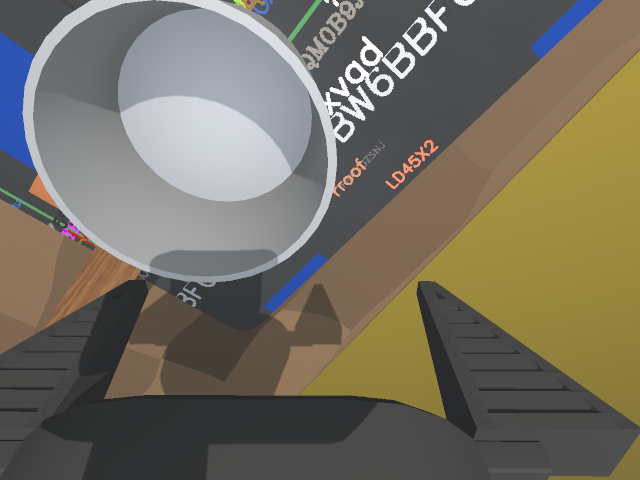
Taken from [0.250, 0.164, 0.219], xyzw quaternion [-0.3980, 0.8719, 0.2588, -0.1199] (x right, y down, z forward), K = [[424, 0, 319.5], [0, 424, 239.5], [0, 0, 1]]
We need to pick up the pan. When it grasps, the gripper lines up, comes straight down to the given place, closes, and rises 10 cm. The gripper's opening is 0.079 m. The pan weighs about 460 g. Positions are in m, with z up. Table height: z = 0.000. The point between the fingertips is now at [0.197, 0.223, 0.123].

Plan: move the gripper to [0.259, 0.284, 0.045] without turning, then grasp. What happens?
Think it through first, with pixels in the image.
Open fingertips: [4, 159] and [186, 160]
Their height above the table: 0.045 m
Way in: clear.
The fingers overlap it by 0.019 m from their tips.
Width at the pads: 0.005 m
Once gripped, the pads press on it head-on.
Weight: about 460 g
Center of mass: [199, 141], 0.052 m horizontally from the middle of where it's gripped
The pads can hold that.
Answer: It's held firmly, and lifts cleanly.

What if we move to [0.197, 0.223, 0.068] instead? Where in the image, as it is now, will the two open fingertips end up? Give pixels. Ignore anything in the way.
[193, 199] and [390, 200]

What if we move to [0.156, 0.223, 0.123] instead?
[249, 358] and [486, 359]

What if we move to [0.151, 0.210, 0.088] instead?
[293, 281] and [493, 282]
